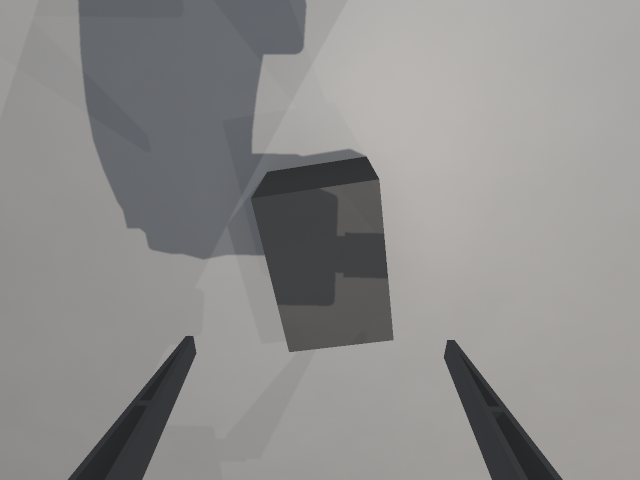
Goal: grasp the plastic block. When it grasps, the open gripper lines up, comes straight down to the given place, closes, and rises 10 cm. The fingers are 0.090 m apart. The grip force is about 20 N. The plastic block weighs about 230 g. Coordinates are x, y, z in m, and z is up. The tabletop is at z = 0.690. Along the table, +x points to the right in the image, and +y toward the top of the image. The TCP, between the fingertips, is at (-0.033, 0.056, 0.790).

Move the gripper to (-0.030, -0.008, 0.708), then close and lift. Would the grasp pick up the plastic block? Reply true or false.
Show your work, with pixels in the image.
Open fingertips: (255, 334) and (394, 337)
Their height above the table: 0.018 m
Way in: clear.
Between the pads: nothing. They close 0.011 m to the side of it.
Answer: false

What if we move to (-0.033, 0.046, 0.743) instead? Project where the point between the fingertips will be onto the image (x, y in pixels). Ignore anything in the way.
(320, 296)

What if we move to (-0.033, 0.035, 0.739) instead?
(321, 310)

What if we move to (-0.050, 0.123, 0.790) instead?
(257, 159)

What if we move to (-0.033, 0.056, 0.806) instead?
(319, 382)

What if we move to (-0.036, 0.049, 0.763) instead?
(313, 317)

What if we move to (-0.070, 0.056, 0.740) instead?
(244, 275)
